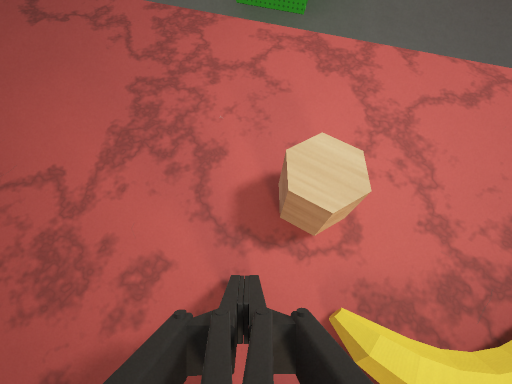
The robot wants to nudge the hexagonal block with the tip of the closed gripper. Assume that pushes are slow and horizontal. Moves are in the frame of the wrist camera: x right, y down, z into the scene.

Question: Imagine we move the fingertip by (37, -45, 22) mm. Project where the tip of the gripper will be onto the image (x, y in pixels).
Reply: (301, 210)

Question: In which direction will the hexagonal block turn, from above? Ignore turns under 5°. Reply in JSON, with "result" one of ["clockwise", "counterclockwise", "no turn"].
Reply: {"result": "no turn"}
